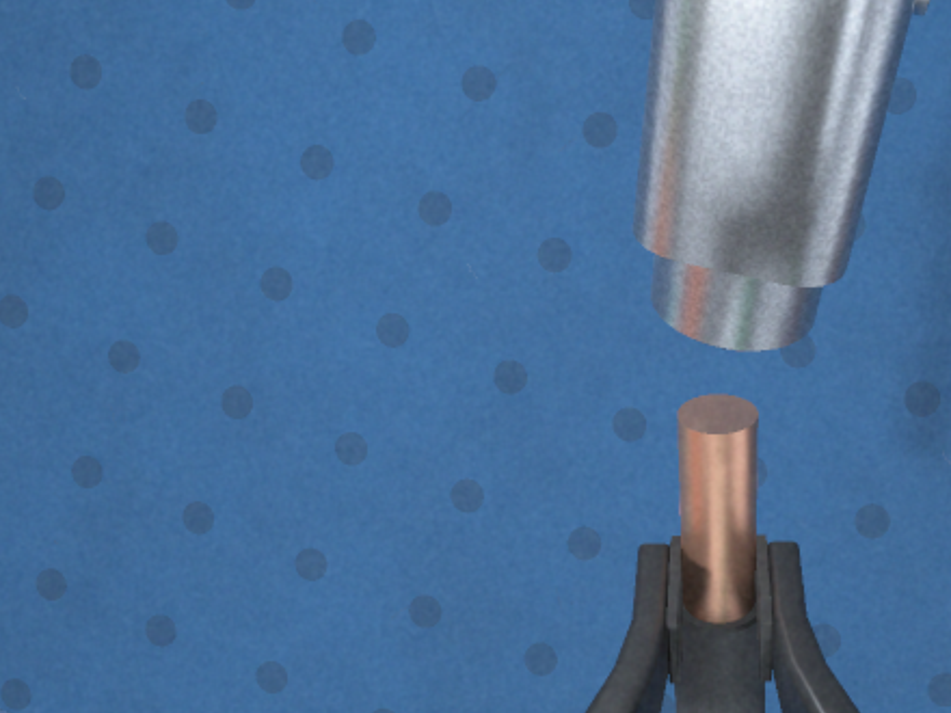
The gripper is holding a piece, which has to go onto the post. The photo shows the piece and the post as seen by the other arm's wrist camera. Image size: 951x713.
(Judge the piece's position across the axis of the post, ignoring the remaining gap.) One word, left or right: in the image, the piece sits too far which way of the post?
right
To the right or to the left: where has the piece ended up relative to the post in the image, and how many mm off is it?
To the right, 2.3 mm
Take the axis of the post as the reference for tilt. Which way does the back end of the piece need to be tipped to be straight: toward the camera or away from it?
The back end needs to be tipped away from the camera.
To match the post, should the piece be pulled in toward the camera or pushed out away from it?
Pulled in
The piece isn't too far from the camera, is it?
Yes, it is.
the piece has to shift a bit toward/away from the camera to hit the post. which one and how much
toward, 4.4 mm
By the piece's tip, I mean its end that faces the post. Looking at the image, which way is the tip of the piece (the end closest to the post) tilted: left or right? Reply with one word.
left
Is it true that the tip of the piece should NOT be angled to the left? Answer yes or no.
yes
